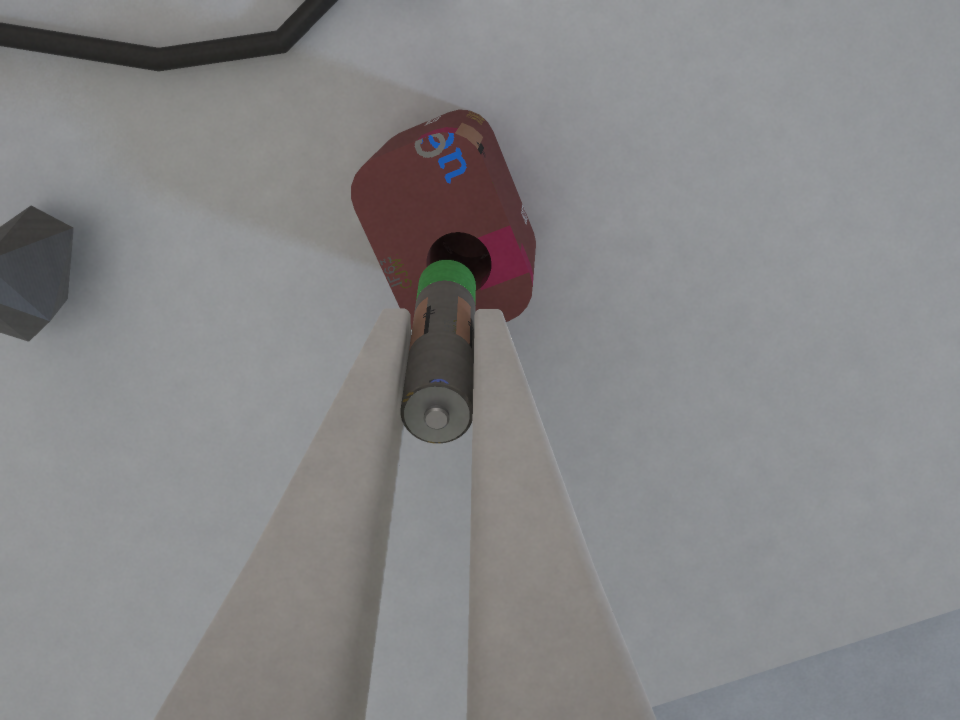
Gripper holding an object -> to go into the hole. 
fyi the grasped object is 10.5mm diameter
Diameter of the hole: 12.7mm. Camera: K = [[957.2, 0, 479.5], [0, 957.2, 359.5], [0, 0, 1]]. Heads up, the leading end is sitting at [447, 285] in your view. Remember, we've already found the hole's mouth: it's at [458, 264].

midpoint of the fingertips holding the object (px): [442, 339]
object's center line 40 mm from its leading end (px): [438, 400]
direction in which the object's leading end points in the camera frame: [0.00, -0.49, 0.87]
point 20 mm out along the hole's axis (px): [448, 295]
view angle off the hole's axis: 16.9 degrees
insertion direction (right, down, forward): [0.07, -0.37, 0.93]
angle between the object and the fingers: 0.0 degrees
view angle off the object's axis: 25.0 degrees
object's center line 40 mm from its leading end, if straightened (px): [417, 367]
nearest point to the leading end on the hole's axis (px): [452, 281]
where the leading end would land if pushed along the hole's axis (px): [453, 267]

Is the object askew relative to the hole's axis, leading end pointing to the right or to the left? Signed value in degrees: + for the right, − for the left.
-6.3

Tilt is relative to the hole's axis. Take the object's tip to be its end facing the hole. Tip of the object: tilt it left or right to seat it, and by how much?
Right by 6.3°

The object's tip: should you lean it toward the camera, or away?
away

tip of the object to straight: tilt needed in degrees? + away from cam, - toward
+5.9°

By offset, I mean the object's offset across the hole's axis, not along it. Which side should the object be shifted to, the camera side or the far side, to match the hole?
The camera side, 1 mm.

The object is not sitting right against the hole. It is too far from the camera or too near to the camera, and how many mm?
Too far from the camera, by 1 mm.
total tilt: 8.6 degrees
